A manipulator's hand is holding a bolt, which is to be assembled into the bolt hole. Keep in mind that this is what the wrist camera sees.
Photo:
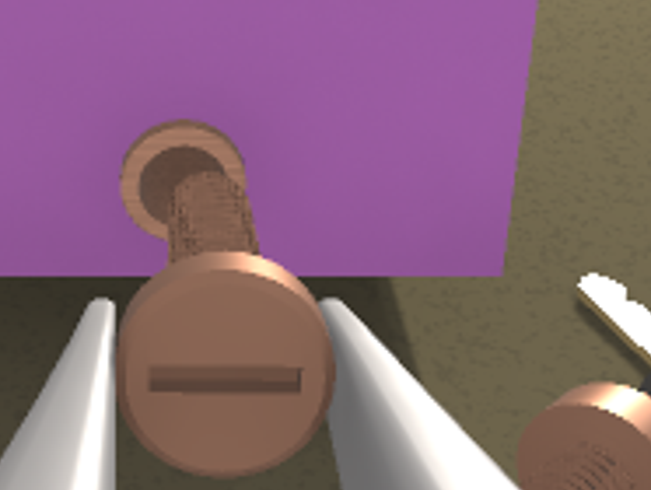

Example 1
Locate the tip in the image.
(209, 212)
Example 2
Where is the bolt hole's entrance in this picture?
(183, 187)
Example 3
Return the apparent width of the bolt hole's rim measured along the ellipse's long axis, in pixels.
90
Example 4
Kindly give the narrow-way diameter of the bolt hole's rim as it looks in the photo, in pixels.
81
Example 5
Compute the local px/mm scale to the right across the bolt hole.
6.9
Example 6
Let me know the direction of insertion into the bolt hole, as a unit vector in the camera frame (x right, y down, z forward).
[0.00, -0.50, 0.87]
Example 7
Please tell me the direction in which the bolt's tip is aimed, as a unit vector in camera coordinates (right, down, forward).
[0.03, -0.32, 0.95]
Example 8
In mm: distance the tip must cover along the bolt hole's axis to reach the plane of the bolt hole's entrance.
9 mm
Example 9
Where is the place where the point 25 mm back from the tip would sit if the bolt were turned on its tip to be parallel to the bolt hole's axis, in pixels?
(218, 296)
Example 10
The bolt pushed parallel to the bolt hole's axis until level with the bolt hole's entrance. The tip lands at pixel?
(206, 186)
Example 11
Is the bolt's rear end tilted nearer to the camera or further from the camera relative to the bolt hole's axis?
Nearer
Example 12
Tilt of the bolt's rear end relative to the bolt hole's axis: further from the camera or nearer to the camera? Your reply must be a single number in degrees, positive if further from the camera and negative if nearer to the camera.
-12
